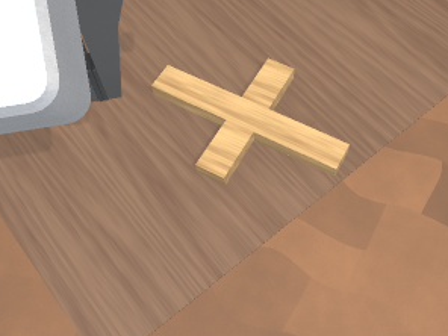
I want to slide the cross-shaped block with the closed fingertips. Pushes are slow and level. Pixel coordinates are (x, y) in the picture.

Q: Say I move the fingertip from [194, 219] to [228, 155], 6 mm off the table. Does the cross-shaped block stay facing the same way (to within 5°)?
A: Yes.

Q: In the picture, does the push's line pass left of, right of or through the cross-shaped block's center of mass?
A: Through it

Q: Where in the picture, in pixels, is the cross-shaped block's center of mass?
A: [247, 118]

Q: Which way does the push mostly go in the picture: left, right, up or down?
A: up
